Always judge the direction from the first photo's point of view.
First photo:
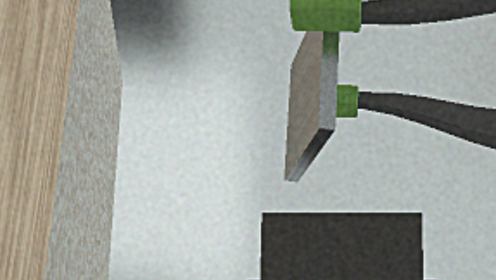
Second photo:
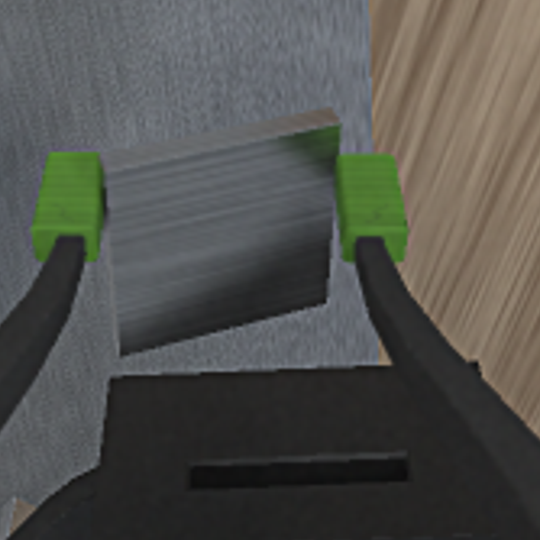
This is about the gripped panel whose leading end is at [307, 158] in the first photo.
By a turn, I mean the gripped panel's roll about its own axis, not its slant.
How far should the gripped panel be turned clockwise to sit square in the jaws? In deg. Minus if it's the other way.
-19

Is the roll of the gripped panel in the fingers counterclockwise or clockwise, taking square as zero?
Clockwise
